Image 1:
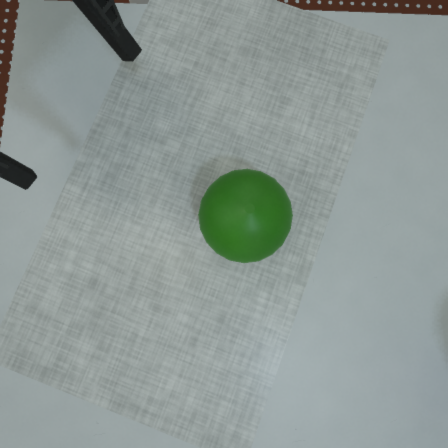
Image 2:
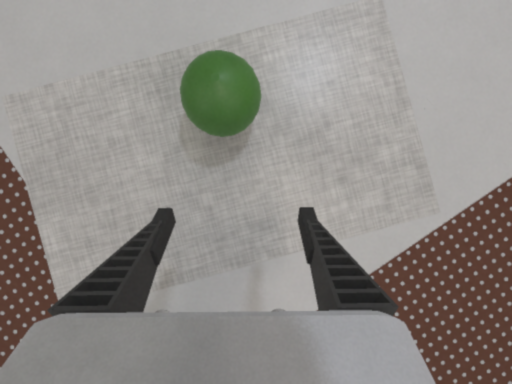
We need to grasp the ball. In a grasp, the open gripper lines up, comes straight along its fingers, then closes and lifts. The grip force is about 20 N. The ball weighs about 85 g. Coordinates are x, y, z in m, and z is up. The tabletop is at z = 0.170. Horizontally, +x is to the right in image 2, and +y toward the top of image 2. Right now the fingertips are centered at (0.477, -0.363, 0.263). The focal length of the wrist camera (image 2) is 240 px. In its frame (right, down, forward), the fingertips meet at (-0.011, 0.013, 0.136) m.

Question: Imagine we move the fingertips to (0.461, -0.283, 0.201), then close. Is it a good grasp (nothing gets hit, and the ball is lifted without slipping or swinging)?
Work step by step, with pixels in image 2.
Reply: Open fingertips: (179, 110) and (264, 109)
Their height above the table: 0.031 m
Way in: clear.
The fingers overlap it by 0.026 m from their tips.
Width at the pads: 0.062 m
Once gripped, the pads press on it about 15° from head-on.
Weight: about 85 g
Center of mass: (221, 96)
The pads can hold that.
Answer: Yes.

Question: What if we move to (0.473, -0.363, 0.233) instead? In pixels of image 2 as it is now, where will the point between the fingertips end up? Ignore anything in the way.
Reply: (234, 210)

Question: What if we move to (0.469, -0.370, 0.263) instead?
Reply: (222, 226)
